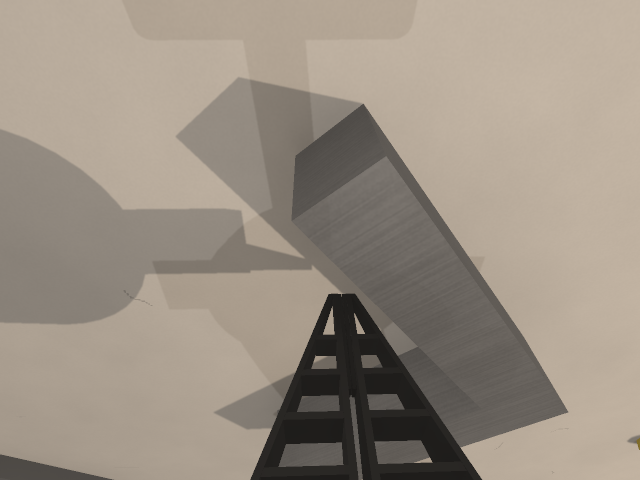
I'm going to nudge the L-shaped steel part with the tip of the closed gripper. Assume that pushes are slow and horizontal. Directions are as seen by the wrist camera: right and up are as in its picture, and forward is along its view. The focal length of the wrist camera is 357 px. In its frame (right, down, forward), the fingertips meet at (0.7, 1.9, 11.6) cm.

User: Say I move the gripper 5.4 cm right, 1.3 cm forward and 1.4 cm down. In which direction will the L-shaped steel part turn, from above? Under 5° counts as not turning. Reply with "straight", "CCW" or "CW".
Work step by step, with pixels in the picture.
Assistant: The push goes from (341, 298) to (490, 331).
In the picture, it goes mostly right.
The center of mass is at (408, 362). Projected to the push's height, it's at (407, 357).
The push's line passes above the center of mass.
Pushing right, above the center of mass, turns it clockwise.
Answer: CW

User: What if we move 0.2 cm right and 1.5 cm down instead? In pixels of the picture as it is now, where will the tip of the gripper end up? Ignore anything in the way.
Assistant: (347, 345)
